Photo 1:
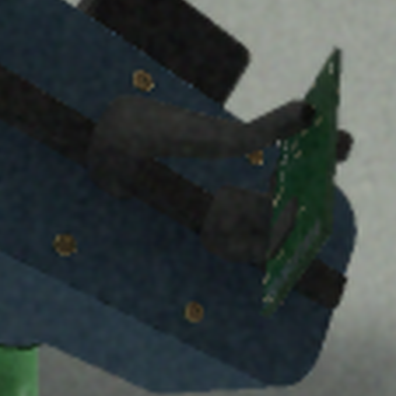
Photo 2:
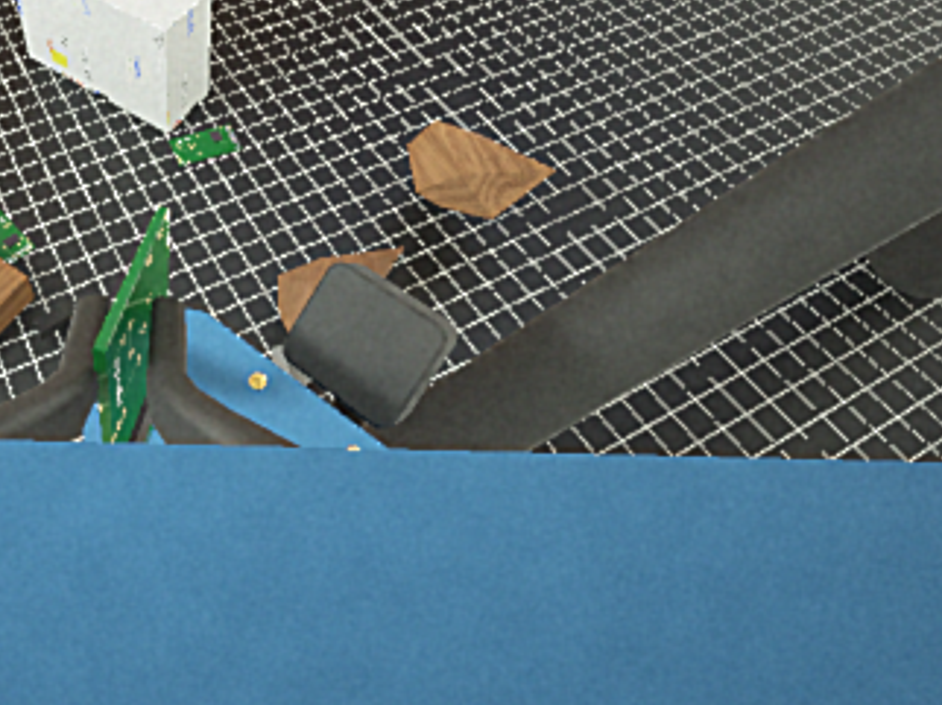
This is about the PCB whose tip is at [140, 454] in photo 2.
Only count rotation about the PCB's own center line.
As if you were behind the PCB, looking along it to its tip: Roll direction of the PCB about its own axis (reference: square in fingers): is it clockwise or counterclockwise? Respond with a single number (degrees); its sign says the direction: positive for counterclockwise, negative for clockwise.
-16
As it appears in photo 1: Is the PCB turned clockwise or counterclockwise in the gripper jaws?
Counterclockwise
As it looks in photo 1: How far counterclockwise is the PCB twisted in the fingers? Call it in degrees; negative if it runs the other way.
16
